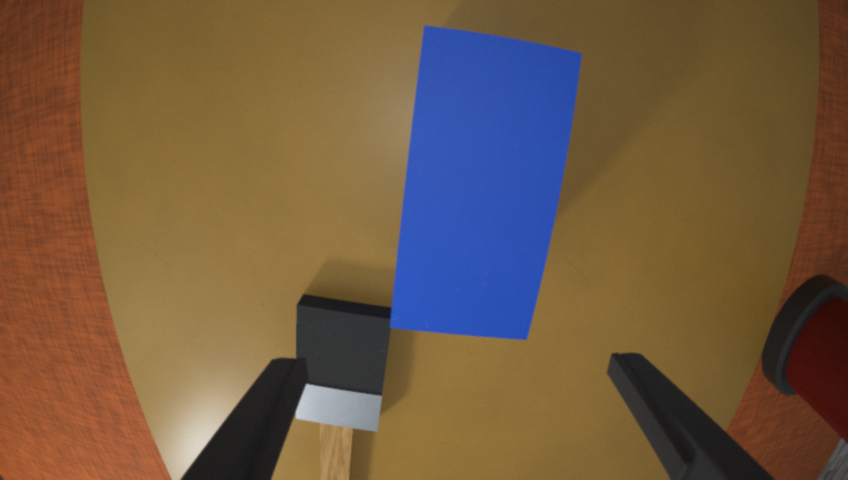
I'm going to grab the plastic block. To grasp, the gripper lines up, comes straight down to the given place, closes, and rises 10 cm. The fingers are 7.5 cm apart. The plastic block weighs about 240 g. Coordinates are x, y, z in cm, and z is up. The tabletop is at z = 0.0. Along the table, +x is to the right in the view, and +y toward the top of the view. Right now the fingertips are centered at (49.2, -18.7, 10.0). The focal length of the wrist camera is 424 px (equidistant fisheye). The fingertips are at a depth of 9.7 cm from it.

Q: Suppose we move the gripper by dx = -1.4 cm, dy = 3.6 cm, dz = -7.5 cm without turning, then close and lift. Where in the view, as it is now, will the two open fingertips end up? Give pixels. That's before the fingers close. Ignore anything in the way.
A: (313, 172) and (509, 172)

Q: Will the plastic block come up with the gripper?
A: No

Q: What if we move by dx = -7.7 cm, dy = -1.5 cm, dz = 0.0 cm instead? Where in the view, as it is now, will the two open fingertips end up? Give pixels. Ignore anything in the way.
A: (95, 382) and (309, 414)

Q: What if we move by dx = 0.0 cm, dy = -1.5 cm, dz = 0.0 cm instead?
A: (315, 414) and (596, 408)

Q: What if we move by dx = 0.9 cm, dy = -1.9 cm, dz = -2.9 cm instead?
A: (362, 364) and (589, 358)

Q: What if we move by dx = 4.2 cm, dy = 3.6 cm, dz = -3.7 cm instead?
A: (470, 190) and (689, 197)
